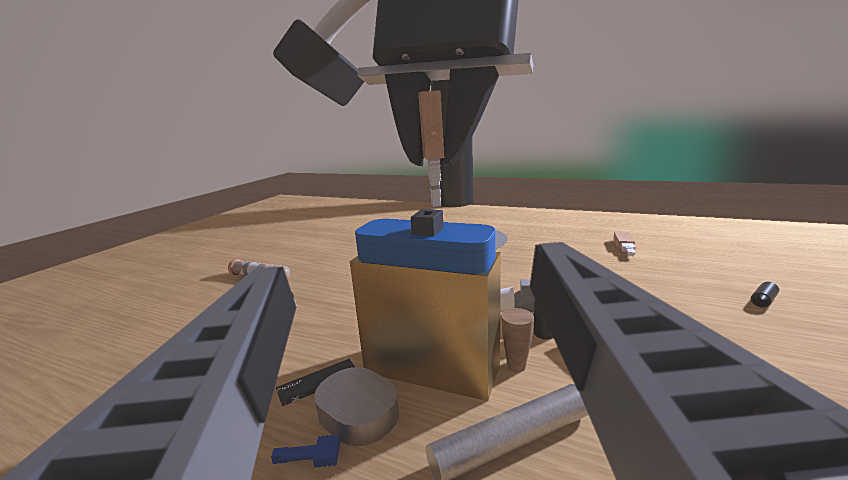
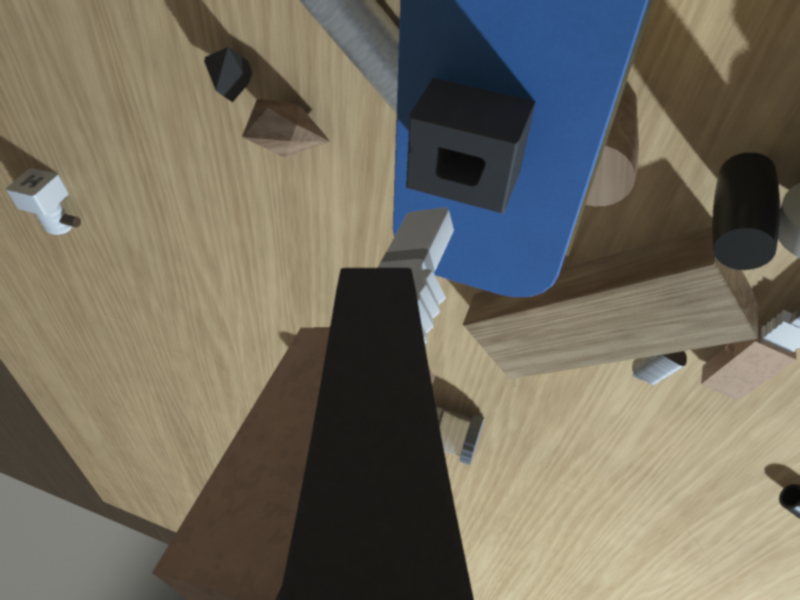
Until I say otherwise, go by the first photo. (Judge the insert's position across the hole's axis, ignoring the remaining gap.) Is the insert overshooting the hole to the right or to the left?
right
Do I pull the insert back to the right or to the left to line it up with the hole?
left
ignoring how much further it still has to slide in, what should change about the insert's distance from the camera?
make it farther
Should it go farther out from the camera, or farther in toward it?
Farther out from the camera, 4.6 mm.
